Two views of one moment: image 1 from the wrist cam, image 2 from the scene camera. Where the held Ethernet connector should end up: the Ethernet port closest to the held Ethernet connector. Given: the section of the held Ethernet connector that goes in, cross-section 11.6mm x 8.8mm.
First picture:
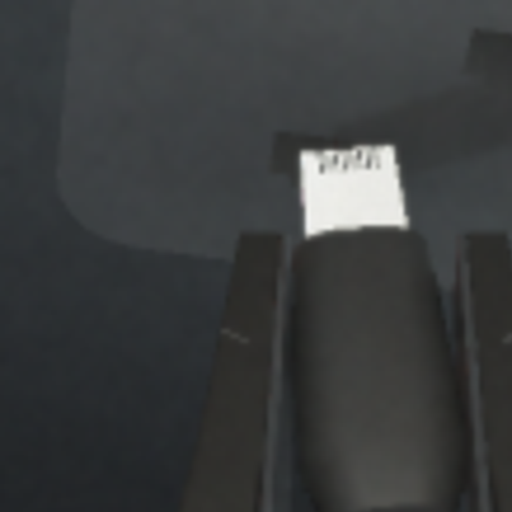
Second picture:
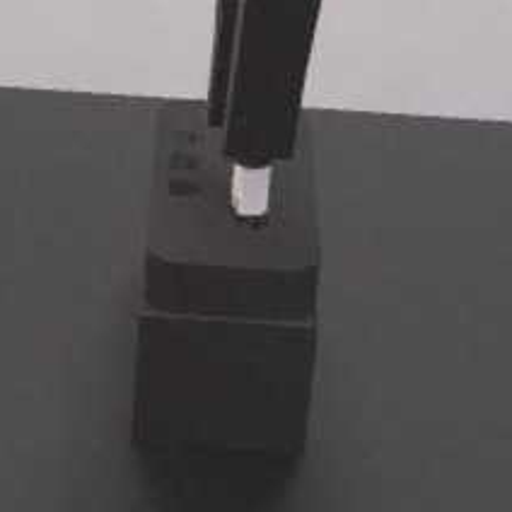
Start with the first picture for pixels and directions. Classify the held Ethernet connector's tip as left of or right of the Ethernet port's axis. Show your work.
Tip at (347, 167), Ethernet port at (318, 158)
Gap along the axis ≈ 1.9 mm
Pushed straight in, it lands at (347, 157)
Its miss has a component of 28.7 px right
Scale that way ≈ 7.71 px/mm
Offset = 28.7 / 7.71 = 3.7 mm
Answer: Right
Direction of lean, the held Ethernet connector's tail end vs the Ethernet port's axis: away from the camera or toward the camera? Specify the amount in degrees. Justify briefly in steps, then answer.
If it were straight, the held Ethernet connector would be seen about 43° from end-on
It's seen about 44° from end-on
Its tail end leans 44 - 43 = 1° away from the camera, so its tip points toward the camera
Answer: Away, 1°
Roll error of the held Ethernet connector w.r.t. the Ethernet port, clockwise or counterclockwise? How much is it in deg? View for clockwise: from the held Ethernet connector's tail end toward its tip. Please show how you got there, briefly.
Across its tip, its midline runs from (301, 171) to (392, 164)
Matched to the Ethernet port, that would run from (302, 164) to (391, 170)
So it's rolled about 11° counterclockwise
Answer: Counterclockwise, 11°
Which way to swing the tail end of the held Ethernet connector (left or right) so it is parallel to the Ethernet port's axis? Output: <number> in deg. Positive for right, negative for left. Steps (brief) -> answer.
Tip at (347, 167)
30 mm back along its center line: (373, 368)
If it were straight, that would be at (345, 367)
The difference has a component of 28.0 px right
At about 9.38 px/mm, that's 28.0 / 9.38 = 3.0 mm
Its tail end leans asin(3.0 / 30) = 6° that way, so its tip points left
Answer: -6
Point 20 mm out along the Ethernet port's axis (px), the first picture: (313, 280)
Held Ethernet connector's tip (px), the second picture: (246, 209)
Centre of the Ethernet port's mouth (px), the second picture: (248, 220)
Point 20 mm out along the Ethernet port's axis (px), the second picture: (254, 157)
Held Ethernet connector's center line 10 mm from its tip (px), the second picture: (249, 177)
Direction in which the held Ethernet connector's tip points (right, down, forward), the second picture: [-0.04, 0.92, 0.39]
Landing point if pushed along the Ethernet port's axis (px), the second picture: (245, 215)
